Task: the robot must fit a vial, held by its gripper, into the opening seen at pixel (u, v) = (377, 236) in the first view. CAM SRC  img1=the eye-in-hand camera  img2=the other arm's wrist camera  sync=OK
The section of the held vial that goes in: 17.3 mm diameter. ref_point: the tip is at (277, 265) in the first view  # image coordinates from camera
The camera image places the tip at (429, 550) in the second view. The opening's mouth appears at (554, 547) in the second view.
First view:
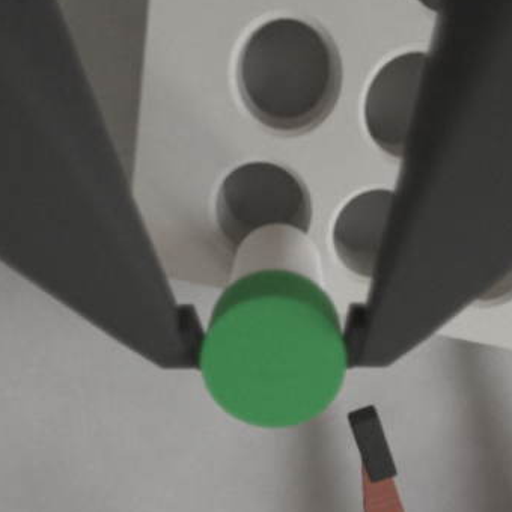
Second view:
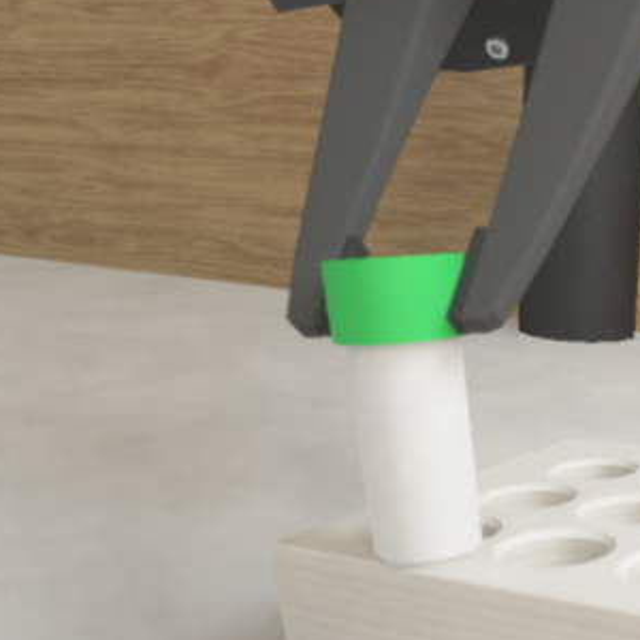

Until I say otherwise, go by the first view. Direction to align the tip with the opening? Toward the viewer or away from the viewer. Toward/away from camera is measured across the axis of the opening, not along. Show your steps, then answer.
The first view: tip at (277, 265), opening at (377, 236)
The second view: tip at (429, 550), opening at (554, 547)
Let g be the gap along the axis, d the offset away from the first view's camera, and s the offset to the right in the first view
s ≈ -20.8 mm
In the first view it looks -3.5 mm out along the axis: 0.29 g + 0.92 d + 0.25 s = -3.5
In the second view it looks 1.1 mm out along the axis: 0.95 g - 0.3 d - 0.07 s = 1.1
Solving: g = 0.2 mm, d = 1.8 mm
So: toward

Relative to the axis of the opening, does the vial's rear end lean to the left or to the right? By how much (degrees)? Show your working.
Tip at (277, 265)
30 mm back along its center line: (275, 322)
If it were straight, that would be at (275, 322)
The difference has a component of 0.0 px to the right
At about 6.05 px/mm, that's 0.0 / 6.05 = 0.0 mm
Its rear end leans asin(0.0 / 30) = 0° that way
So: 0°
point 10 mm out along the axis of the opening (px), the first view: (383, 251)
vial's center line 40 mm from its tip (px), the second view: (398, 300)
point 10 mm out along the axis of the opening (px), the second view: (550, 487)
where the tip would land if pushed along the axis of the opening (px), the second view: (429, 551)
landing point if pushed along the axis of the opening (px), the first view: (277, 265)

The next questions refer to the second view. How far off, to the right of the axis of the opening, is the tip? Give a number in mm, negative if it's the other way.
-20.3

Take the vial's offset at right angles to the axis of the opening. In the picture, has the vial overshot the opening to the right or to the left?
It has overshot to the left.
